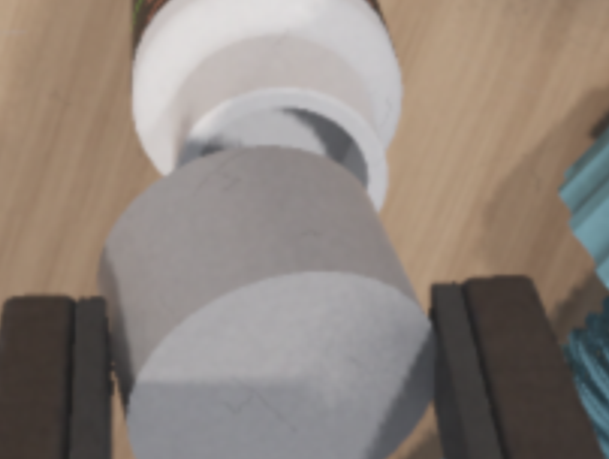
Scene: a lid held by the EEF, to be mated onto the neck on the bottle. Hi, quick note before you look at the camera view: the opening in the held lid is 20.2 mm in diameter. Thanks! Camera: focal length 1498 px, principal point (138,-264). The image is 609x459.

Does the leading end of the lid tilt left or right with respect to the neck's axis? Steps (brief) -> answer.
Leading end at (239,259)
10 mm back along its center line: (273,358)
If it were straight, that would be at (248,348)
The difference has a component of 22.5 px right
At about 13.66 px/mm, that's 22.5 / 13.66 = 1.6 mm
Its tail end leans asin(1.6 / 10) = 9° that way, so its leading end points left
Answer: left
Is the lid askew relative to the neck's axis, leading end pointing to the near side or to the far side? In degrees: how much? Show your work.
Leading end at (239,259)
10 mm back along its center line: (273,358)
If it were straight, that would be at (248,348)
The difference has a component of 14.9 px to the far side
At about 11.18 px/mm, that's 14.9 / 11.18 = 1.3 mm
Its tail end leans asin(1.3 / 10) = 7° that way, so its leading end points to the near side
Answer: near side, 7 degrees
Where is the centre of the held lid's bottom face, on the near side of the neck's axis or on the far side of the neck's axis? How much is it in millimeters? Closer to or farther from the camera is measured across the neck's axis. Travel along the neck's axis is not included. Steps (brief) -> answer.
Leading end at (239,259), neck at (280,183)
Gap along the axis ≈ 11.2 mm
Pushed straight on, it lands at (230,175)
Its miss has a component of 14.1 px to the near side
Scale that way ≈ 9.88 px/mm
Offset = 14.1 / 9.88 = 1.4 mm
Answer: near side, 1.4 mm
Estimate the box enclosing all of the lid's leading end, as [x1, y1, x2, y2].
[95, 143, 378, 367]
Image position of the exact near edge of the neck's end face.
(268,90)
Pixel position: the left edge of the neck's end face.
(174,196)
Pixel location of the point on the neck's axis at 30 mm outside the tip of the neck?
(323,450)
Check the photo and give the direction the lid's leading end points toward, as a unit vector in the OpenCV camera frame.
[-0.19, -0.41, 0.89]
